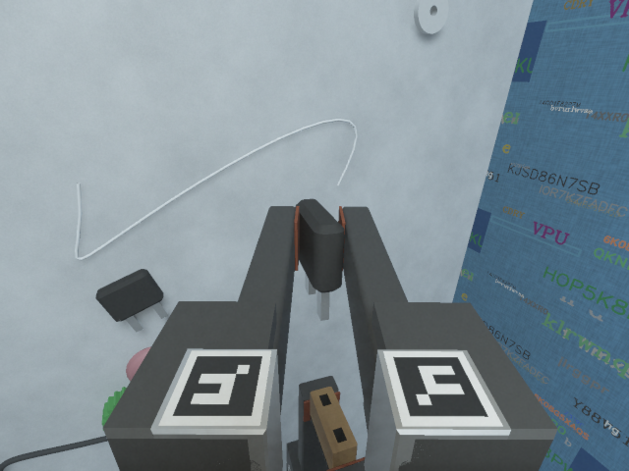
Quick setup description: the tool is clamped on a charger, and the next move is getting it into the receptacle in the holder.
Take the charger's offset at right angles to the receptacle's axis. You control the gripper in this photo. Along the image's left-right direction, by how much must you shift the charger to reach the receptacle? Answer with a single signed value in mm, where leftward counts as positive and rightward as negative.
-9.9 mm
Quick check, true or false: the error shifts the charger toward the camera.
False
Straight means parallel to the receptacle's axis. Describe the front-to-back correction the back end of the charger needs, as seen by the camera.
Leaning toward the camera
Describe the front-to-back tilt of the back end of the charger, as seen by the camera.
Leaning away from the camera
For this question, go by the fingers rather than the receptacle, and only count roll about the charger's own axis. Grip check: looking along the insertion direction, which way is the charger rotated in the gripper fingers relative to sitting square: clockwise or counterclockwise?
Counterclockwise
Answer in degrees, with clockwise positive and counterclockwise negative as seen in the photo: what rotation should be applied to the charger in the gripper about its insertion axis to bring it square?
+16°
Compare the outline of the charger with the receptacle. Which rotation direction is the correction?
Counterclockwise
